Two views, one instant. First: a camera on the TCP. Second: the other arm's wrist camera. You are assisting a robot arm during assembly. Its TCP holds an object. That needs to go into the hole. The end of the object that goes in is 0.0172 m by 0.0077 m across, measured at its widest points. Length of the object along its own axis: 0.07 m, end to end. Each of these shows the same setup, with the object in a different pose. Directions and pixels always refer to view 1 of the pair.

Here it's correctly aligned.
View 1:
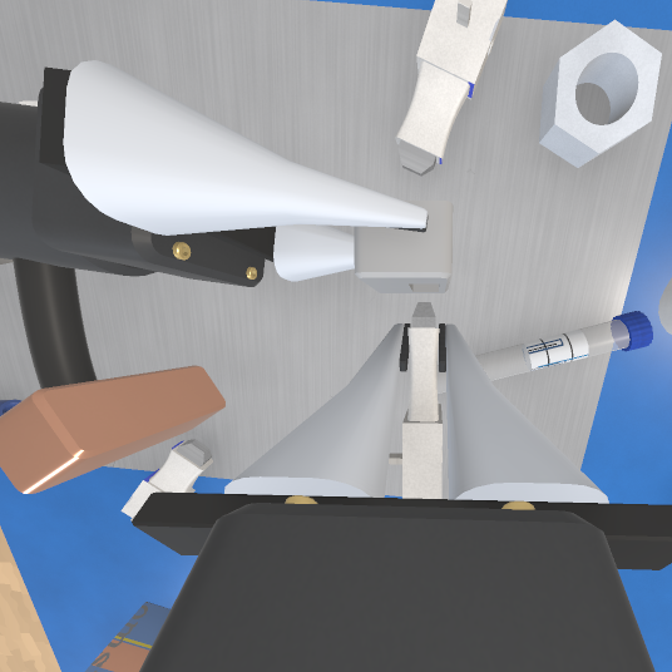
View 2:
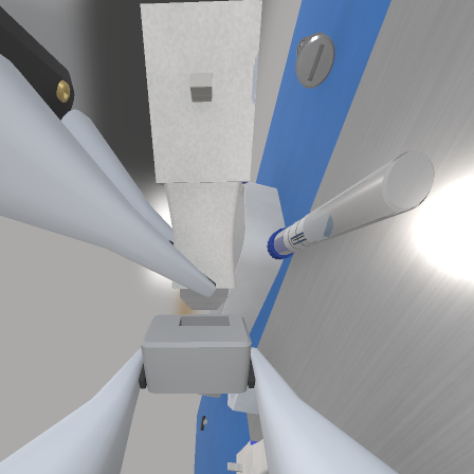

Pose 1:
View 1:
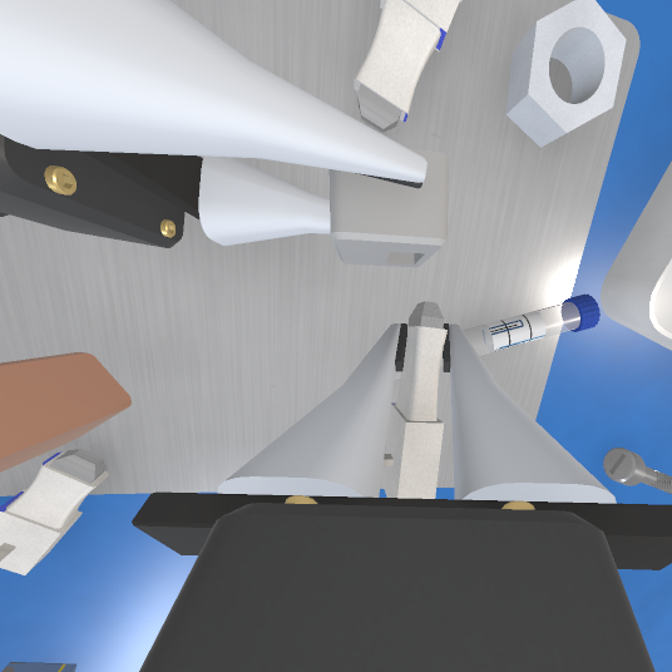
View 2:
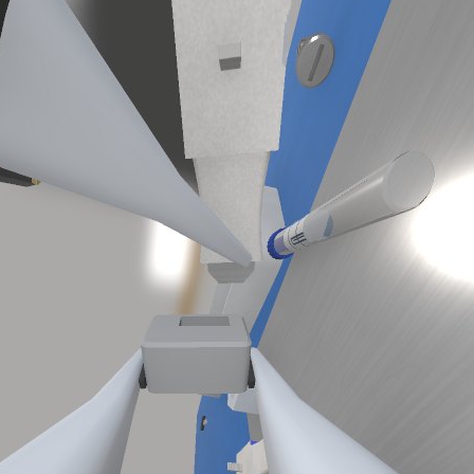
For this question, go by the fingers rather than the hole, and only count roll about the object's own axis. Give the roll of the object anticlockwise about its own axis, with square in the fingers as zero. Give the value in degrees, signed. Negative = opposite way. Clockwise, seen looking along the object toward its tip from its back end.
-19

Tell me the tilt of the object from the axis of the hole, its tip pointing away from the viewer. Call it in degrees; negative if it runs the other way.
4

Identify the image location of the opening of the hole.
(403, 259)

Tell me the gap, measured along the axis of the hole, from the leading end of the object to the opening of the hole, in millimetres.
13 mm

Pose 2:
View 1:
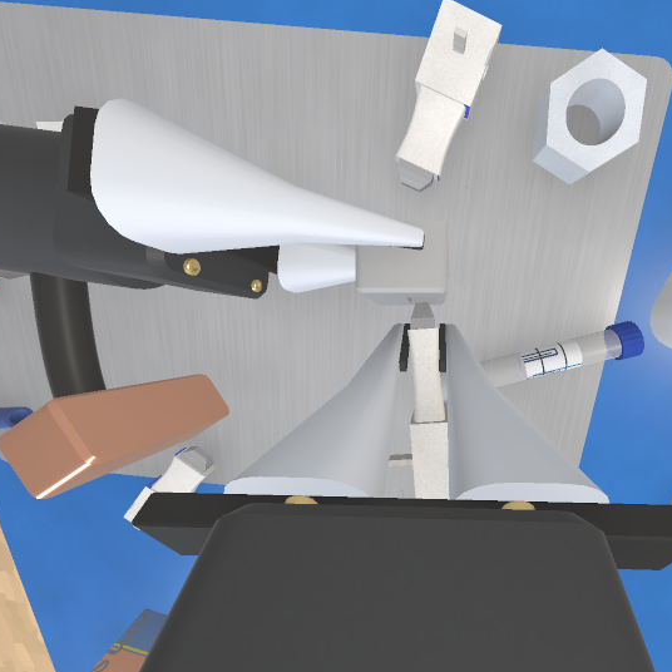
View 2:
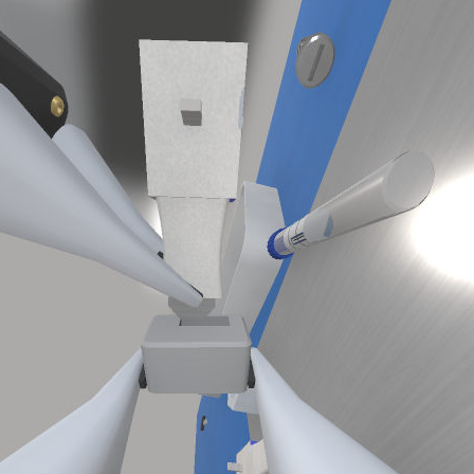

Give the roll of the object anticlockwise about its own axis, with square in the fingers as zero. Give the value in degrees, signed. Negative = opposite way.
0

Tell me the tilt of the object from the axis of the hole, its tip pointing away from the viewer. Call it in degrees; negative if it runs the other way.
-2

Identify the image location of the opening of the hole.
(422, 301)

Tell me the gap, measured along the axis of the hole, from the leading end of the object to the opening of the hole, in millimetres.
1 mm

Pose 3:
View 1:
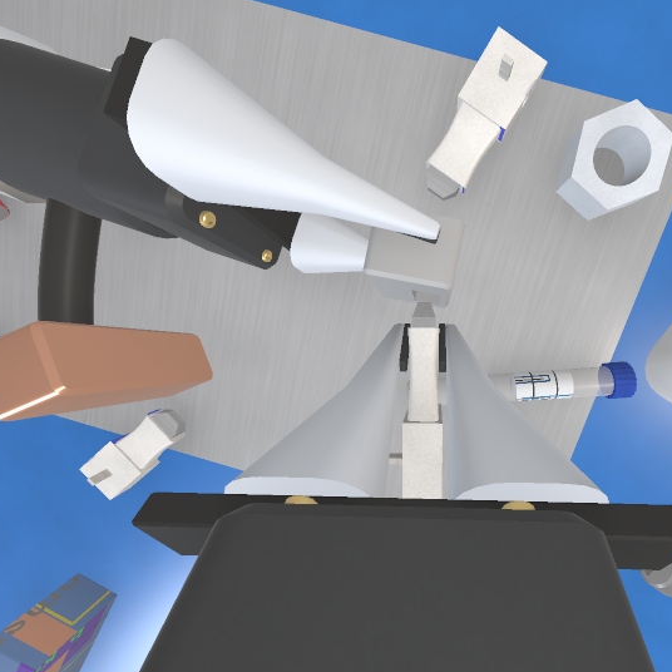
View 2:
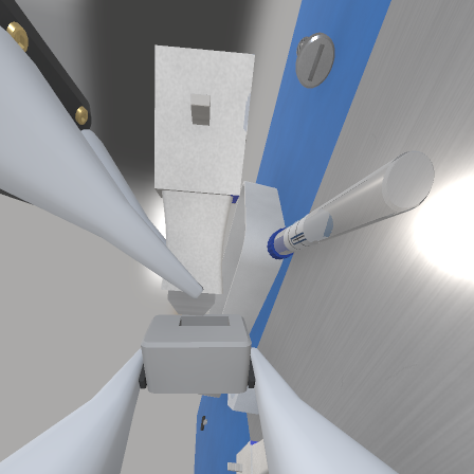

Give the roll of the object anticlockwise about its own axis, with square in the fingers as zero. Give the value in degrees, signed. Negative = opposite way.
0

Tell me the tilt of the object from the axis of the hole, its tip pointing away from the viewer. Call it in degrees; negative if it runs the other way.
-4

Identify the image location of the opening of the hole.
(426, 298)

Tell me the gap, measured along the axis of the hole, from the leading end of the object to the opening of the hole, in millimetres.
3 mm

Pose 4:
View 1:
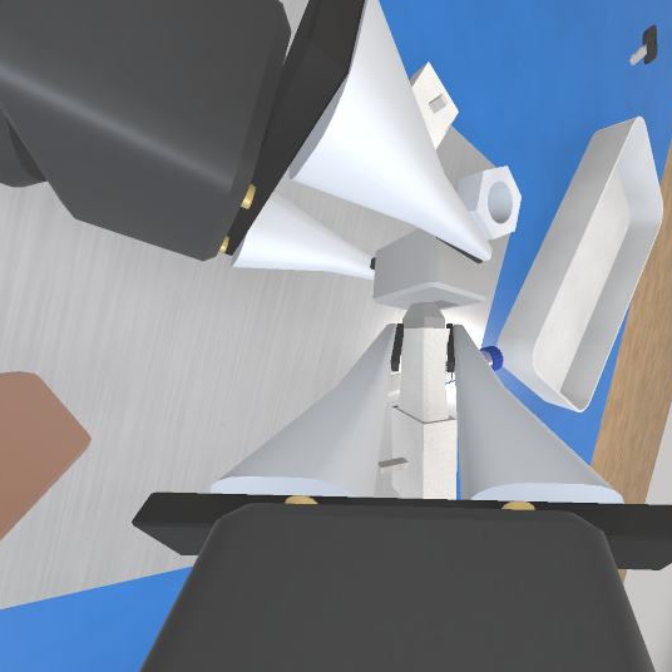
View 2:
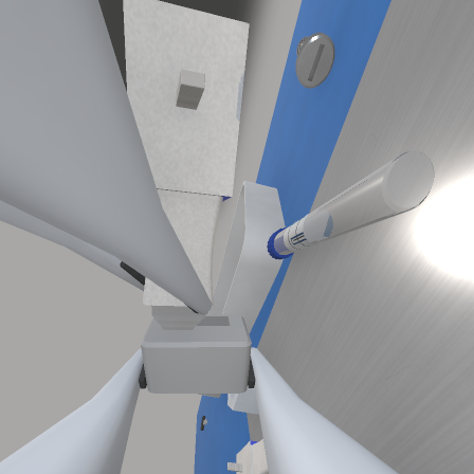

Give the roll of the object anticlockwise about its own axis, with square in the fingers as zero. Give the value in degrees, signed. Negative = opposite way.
-30

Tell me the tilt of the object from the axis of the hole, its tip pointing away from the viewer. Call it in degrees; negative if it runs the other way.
-8

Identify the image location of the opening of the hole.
(433, 306)

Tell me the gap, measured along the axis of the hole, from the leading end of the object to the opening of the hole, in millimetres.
3 mm

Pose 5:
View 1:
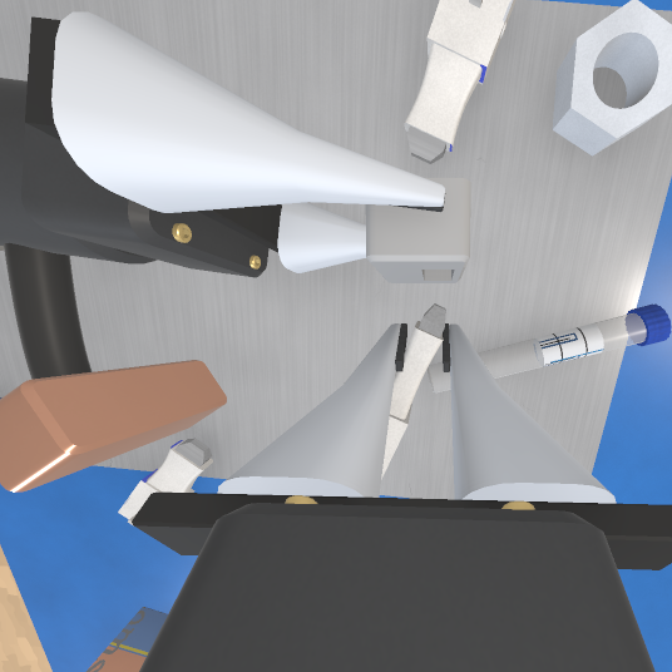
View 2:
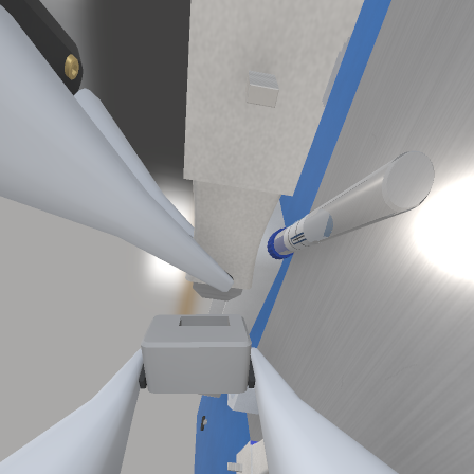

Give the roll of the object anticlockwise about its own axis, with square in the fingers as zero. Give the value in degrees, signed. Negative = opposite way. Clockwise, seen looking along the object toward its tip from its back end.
0

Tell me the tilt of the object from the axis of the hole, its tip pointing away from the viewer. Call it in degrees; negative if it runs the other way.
-8

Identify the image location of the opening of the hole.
(437, 275)

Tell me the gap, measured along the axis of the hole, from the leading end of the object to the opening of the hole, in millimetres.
10 mm
